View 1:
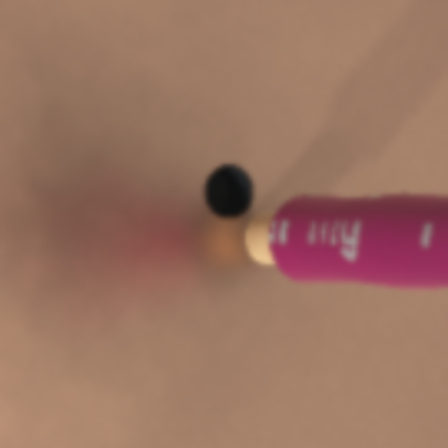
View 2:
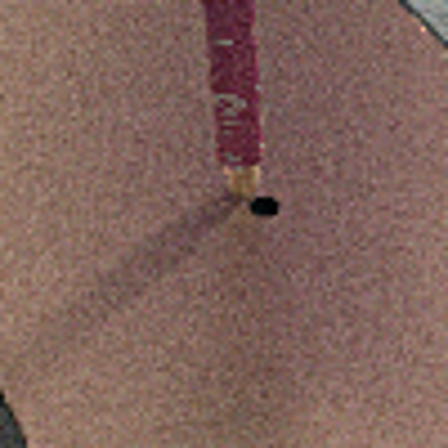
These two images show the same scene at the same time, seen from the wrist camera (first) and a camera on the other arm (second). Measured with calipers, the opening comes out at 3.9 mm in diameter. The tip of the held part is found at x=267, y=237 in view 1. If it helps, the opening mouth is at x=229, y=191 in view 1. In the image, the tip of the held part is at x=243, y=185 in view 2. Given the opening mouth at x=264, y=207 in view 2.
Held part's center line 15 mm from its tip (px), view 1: x=379, y=240
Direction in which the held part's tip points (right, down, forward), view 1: [-0.57, 0.00, 0.82]
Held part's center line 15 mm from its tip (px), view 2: x=235, y=93
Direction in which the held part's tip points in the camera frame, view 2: [0.04, 0.61, 0.79]
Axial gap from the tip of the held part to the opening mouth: 1 mm
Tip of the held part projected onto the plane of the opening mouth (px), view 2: x=243, y=189
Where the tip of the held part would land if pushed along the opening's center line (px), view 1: x=263, y=237

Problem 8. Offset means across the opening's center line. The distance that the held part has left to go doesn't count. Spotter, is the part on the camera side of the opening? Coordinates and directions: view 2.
No

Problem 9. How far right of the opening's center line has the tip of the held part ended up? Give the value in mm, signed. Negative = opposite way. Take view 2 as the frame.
-3

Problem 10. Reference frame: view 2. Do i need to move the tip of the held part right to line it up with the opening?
Yes

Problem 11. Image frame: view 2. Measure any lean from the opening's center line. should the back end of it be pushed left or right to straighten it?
right

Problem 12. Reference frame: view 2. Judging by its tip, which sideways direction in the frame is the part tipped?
Right
